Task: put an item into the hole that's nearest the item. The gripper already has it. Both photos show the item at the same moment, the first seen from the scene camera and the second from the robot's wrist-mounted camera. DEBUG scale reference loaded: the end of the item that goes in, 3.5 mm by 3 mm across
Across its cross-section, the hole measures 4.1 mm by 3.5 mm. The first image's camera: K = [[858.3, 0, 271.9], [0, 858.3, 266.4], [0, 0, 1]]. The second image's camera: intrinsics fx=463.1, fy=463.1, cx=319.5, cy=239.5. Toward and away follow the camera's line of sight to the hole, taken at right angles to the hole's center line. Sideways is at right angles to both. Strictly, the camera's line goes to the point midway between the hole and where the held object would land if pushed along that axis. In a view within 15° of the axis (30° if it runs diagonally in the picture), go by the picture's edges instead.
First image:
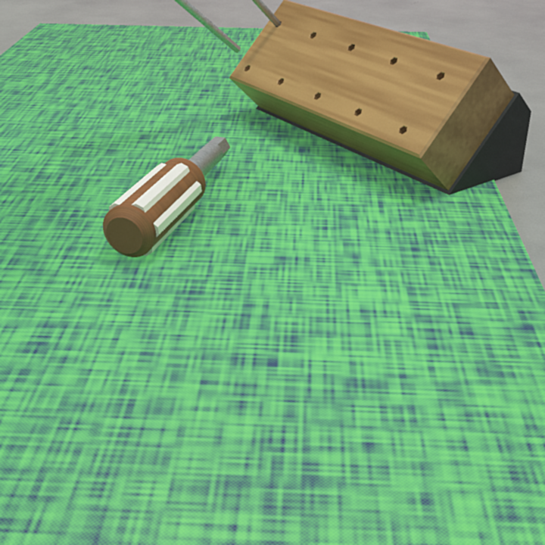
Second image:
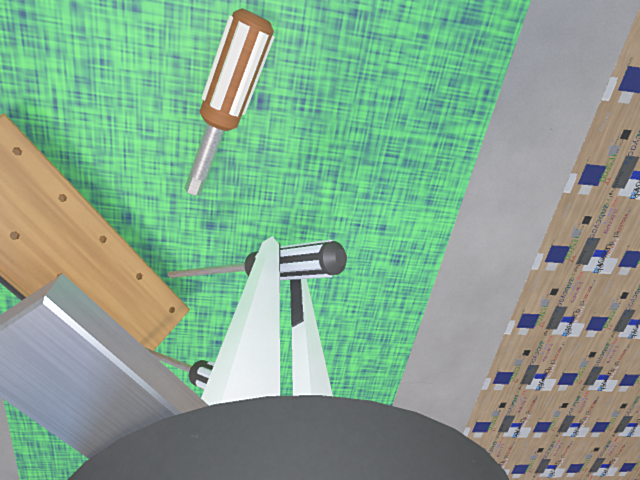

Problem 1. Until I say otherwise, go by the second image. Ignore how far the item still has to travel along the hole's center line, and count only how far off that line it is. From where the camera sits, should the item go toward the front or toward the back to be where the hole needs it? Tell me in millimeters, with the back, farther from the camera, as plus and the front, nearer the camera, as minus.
-3 mm

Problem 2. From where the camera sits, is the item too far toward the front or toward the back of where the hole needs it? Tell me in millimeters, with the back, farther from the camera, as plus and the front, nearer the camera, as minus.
+3 mm

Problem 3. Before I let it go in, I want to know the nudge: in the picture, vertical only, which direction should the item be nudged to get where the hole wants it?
Down

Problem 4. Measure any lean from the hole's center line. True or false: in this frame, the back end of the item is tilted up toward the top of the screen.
True
